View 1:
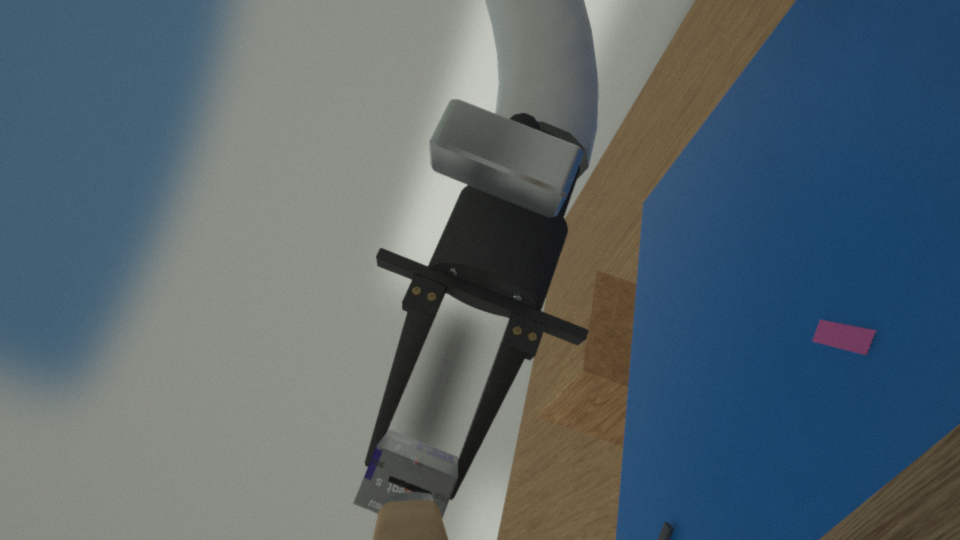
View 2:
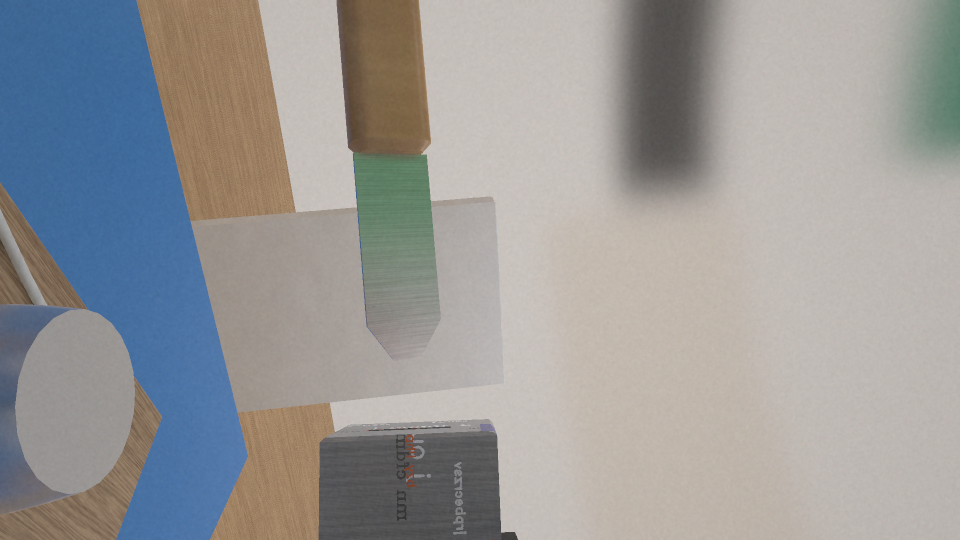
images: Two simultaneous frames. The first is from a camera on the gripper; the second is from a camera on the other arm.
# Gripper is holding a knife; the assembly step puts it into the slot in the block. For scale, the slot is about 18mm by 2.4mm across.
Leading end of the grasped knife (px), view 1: (407, 493)
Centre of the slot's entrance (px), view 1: (409, 486)
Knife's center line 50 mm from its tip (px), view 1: (409, 523)
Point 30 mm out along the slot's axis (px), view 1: (402, 509)
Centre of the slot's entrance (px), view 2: (409, 428)
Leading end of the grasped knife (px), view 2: (407, 358)
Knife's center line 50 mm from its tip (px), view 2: (389, 134)
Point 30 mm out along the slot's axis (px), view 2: (407, 292)
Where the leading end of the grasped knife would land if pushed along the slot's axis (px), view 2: (408, 429)
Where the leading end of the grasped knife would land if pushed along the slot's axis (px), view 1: (411, 482)
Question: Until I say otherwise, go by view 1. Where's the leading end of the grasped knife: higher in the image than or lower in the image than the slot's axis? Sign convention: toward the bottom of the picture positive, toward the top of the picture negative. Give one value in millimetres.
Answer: -1.6
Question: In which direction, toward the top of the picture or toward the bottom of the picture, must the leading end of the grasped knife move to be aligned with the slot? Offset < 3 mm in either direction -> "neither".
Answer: neither
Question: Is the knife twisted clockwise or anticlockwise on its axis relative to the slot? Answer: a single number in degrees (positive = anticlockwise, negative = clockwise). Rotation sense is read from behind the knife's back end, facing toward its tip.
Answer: 23
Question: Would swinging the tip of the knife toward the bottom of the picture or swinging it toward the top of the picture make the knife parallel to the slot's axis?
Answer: Up
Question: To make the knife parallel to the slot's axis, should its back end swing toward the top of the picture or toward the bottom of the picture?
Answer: Down
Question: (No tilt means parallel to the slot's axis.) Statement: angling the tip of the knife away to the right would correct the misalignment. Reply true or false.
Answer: true
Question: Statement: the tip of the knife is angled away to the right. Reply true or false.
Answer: false
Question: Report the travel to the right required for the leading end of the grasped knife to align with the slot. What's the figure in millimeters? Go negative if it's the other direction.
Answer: -0.6
